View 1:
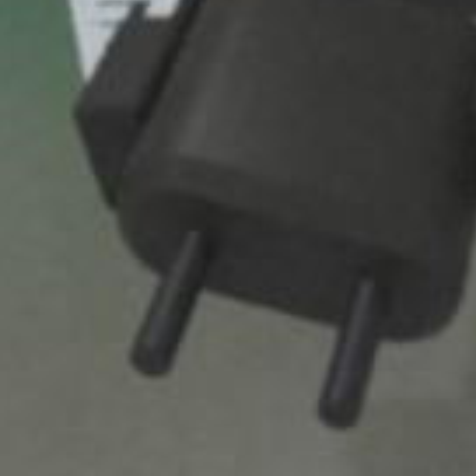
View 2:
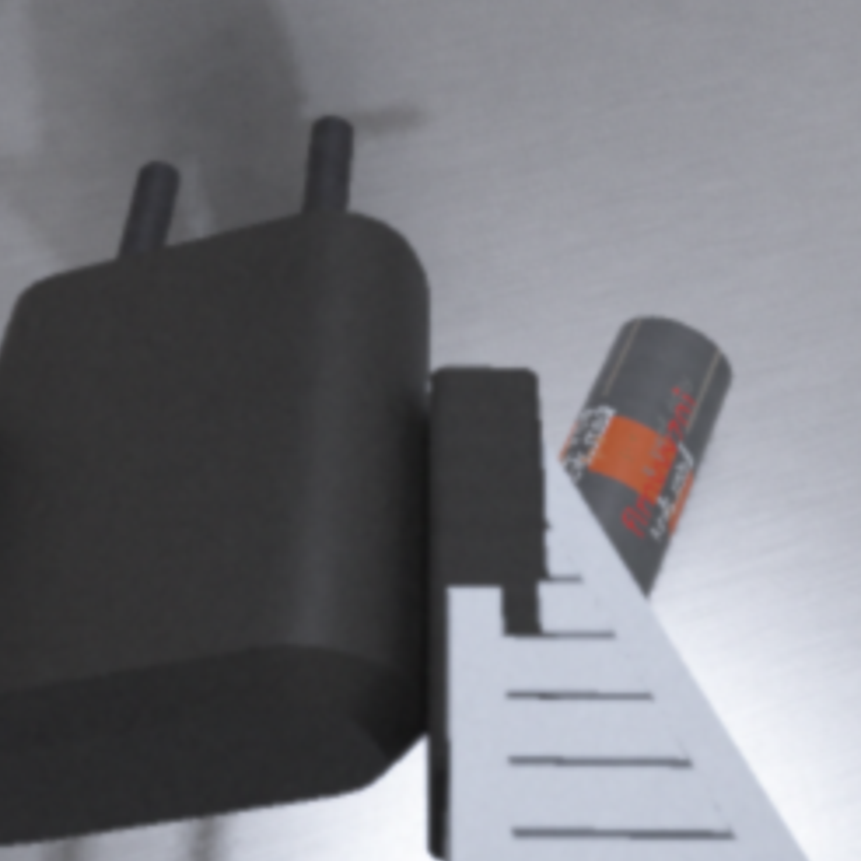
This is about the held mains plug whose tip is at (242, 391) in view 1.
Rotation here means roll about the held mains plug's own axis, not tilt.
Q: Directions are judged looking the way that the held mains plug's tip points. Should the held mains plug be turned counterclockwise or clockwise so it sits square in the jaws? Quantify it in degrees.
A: Clockwise, 20.1°
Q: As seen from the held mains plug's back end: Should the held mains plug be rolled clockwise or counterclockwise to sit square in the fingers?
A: Clockwise
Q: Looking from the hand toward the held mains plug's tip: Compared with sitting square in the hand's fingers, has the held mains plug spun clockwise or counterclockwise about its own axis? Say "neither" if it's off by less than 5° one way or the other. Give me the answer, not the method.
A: Counterclockwise
